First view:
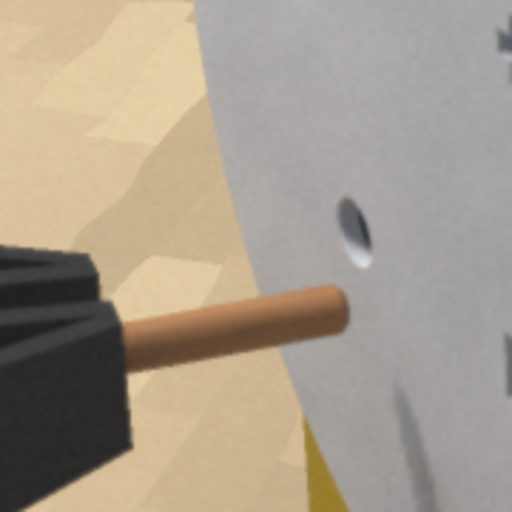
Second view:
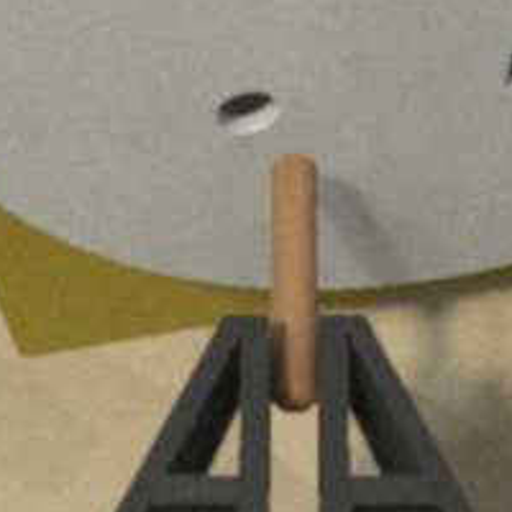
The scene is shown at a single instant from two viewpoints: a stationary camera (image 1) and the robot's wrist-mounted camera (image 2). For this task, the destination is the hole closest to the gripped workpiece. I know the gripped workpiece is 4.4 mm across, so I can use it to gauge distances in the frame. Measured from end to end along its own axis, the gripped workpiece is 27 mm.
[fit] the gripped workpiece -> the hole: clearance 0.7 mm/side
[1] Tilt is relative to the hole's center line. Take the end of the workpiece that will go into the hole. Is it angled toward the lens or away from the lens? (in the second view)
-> Away from the lens

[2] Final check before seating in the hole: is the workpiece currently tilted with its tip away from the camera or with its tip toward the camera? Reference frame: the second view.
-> It is tilted with its tip 2° away from the camera.

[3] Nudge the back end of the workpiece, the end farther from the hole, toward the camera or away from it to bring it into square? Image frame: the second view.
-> Away from it

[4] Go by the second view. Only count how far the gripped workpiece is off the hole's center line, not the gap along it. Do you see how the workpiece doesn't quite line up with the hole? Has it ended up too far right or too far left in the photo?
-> It's ended up too far right.

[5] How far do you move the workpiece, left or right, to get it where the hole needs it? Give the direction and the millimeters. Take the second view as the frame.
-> 3.4 mm left

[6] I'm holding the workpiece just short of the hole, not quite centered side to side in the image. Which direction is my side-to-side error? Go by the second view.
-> Rightward.

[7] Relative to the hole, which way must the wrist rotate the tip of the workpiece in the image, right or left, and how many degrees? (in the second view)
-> Left, 11 degrees

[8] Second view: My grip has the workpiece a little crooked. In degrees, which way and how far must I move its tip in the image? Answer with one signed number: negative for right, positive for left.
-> 11°

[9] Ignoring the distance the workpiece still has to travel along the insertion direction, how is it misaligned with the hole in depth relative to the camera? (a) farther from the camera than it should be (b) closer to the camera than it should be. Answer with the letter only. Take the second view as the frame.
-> a

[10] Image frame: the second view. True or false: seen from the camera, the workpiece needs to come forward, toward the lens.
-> True
